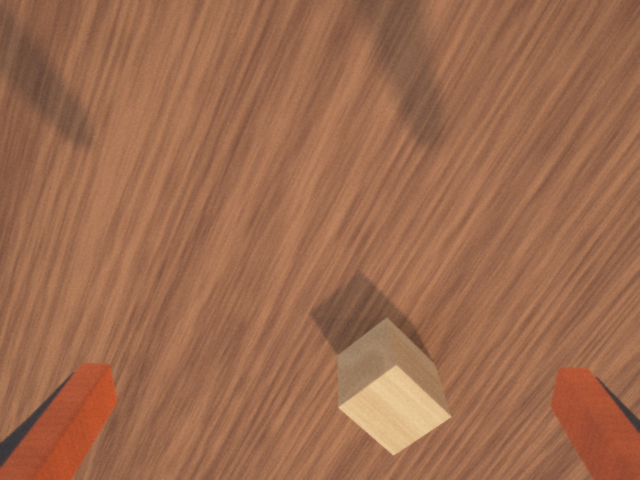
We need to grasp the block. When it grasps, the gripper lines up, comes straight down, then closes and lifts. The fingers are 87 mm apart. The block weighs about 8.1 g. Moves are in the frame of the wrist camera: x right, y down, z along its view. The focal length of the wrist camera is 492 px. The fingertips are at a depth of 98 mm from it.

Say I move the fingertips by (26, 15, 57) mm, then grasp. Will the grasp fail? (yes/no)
no

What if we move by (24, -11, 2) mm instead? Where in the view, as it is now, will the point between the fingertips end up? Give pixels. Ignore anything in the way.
(447, 329)

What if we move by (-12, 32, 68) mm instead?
(291, 420)

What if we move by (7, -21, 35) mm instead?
(353, 269)

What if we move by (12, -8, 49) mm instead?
(366, 308)
